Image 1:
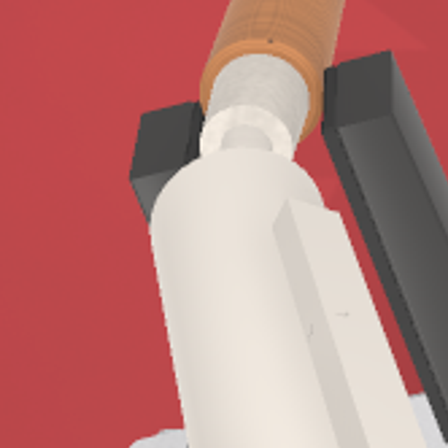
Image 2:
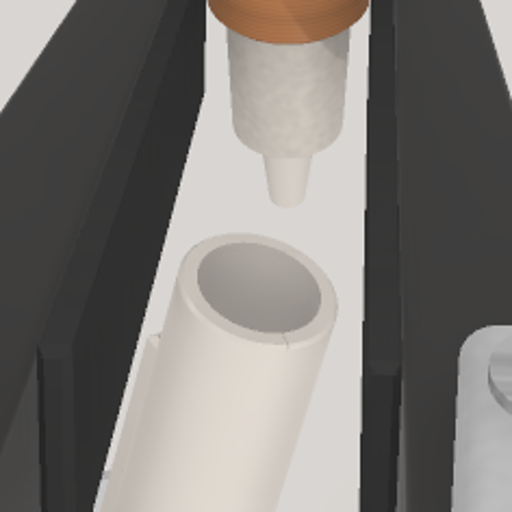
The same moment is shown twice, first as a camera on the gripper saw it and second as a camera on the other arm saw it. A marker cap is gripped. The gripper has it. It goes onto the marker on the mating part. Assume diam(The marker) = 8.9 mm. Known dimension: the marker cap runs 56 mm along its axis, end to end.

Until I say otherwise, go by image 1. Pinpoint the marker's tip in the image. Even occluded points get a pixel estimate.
(235, 184)
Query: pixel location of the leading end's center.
(237, 222)
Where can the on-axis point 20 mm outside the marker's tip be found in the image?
(199, 310)
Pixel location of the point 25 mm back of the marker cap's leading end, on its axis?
(293, 427)
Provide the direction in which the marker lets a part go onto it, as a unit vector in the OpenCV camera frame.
[0.02, -0.46, 0.89]
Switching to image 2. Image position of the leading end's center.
(259, 285)
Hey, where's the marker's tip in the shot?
(287, 195)
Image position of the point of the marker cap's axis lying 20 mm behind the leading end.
(201, 482)
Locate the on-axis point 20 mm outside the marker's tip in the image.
(285, 388)
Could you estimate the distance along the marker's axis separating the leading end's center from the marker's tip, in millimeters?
11.1 mm
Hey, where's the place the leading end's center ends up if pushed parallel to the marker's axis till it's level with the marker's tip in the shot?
(259, 176)
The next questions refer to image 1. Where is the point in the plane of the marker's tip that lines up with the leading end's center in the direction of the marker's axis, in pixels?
(255, 158)
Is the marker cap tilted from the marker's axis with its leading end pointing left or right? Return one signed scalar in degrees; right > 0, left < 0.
-16
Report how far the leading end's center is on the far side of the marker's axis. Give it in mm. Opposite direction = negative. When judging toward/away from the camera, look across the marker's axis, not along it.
-2.8
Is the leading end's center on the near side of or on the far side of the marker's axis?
Near side
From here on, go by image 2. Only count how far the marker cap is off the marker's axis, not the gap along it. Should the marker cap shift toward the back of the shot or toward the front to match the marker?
Toward the front
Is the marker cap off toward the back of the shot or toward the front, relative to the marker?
Toward the back
